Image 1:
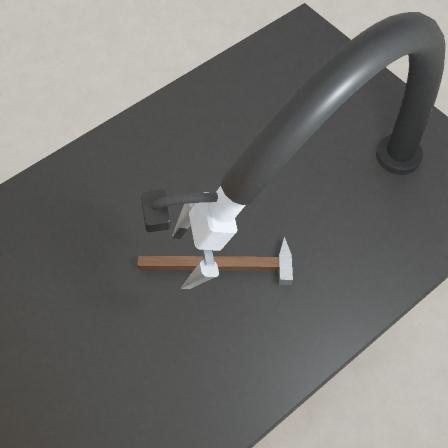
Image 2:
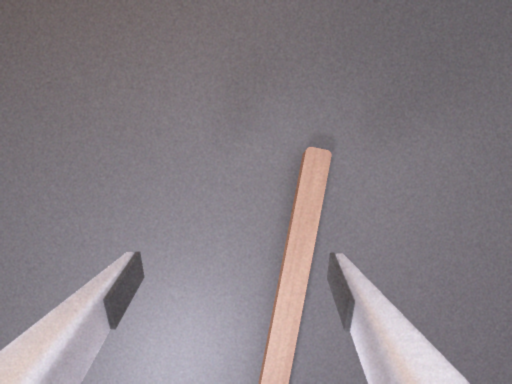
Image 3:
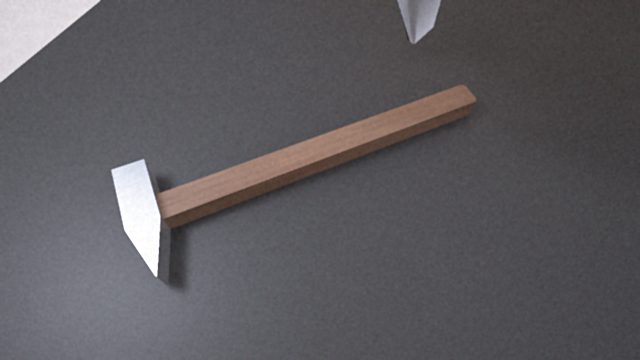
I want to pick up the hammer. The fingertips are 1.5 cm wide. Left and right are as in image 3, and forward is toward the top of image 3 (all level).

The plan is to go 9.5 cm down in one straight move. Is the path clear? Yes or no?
No
